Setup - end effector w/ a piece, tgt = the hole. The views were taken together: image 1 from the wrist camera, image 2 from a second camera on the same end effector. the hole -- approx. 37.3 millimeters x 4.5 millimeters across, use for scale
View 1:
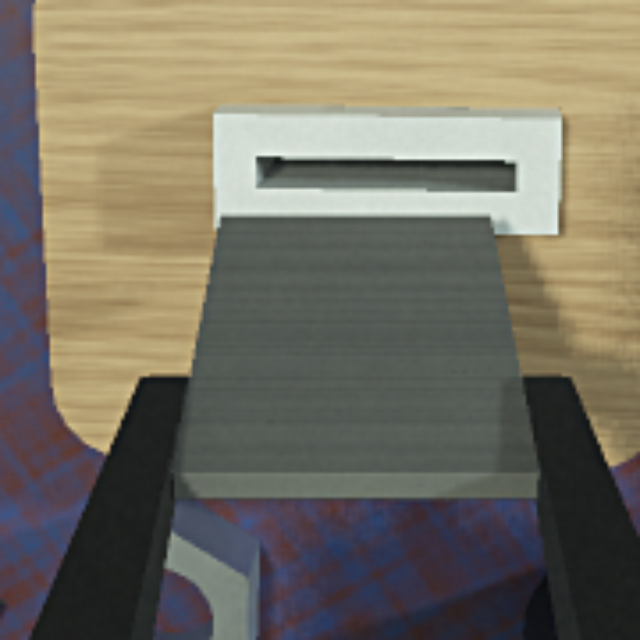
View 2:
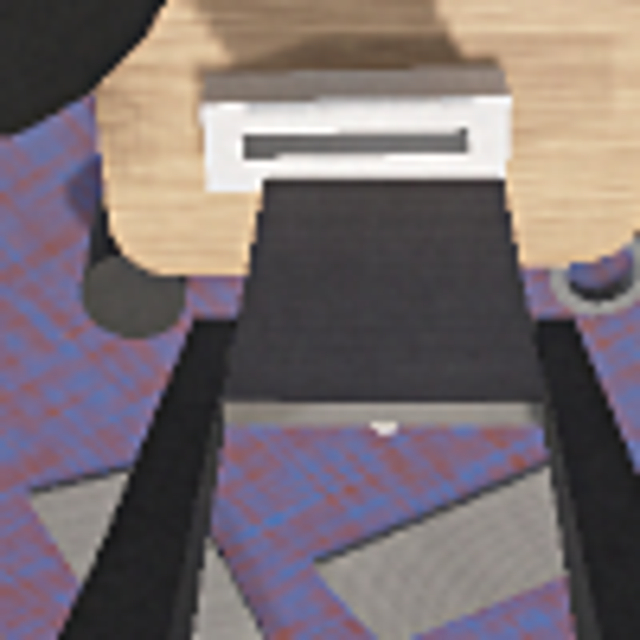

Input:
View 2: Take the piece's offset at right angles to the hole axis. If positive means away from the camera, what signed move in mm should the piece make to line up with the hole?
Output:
+3.4 mm
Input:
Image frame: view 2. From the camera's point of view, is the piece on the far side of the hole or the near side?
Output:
The near side
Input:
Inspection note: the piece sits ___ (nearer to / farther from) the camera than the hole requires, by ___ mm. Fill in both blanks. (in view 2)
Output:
Nearer to, 3.4 mm
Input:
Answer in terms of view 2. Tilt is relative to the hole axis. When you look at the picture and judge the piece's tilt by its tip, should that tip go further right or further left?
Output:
The tip should go further left.
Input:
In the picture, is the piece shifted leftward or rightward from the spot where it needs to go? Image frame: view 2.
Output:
It's shifted rightward.
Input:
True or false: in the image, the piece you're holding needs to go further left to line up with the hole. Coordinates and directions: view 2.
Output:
True
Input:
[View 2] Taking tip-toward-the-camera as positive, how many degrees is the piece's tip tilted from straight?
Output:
-11 degrees
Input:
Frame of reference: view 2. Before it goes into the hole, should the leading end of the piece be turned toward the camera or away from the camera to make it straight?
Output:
toward
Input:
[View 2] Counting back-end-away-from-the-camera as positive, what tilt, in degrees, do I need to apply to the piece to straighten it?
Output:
11 degrees
